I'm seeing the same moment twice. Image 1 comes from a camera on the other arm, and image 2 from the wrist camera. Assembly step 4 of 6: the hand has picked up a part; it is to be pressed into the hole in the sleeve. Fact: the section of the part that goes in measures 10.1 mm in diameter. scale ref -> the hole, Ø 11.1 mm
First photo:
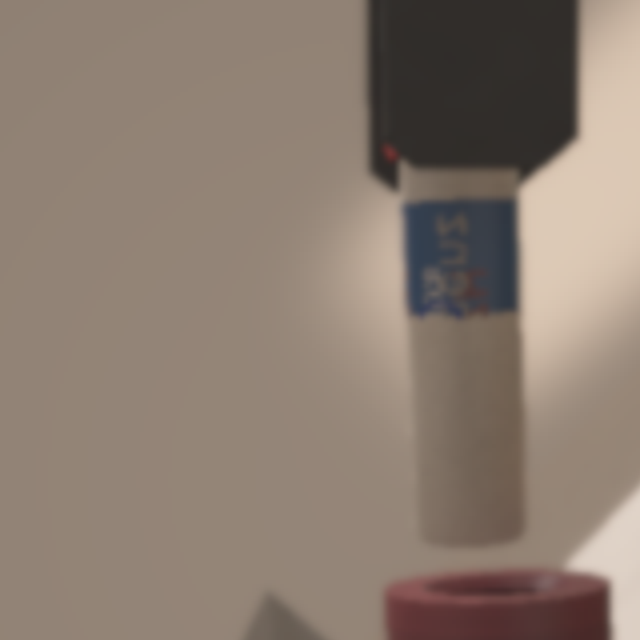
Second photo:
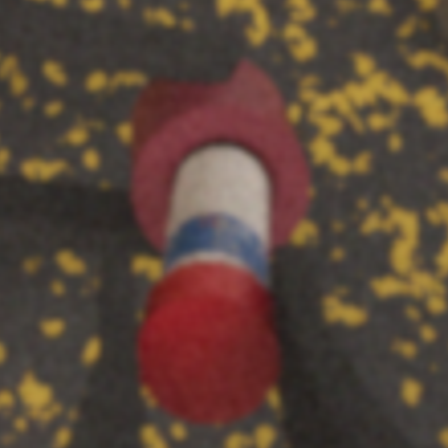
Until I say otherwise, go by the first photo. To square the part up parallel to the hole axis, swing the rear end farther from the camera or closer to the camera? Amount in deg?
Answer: 5.9° farther
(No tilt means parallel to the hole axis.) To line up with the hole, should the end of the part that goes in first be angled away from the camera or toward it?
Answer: toward
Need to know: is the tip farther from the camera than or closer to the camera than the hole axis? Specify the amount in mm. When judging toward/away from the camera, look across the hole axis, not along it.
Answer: 1 mm closer
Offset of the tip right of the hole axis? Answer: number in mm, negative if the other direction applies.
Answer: -2
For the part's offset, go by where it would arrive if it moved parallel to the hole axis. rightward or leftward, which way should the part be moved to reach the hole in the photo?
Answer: rightward
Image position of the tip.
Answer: (472, 536)
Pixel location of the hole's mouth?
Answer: (496, 584)
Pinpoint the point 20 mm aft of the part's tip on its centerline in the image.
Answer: (464, 312)
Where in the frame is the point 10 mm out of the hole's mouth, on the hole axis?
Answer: (491, 473)
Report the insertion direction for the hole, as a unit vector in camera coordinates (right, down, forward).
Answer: [0.05, 1.00, 0.07]
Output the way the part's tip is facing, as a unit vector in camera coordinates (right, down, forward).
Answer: [0.04, 0.98, 0.17]
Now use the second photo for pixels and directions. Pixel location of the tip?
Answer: (221, 187)
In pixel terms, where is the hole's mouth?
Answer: (220, 190)
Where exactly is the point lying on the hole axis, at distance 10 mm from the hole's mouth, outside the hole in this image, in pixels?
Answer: (227, 223)
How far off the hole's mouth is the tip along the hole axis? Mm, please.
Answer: 4 mm
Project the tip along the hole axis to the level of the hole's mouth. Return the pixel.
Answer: (218, 173)
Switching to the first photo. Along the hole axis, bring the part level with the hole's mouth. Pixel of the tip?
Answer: (474, 586)
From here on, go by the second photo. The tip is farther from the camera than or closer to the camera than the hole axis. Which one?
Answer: closer
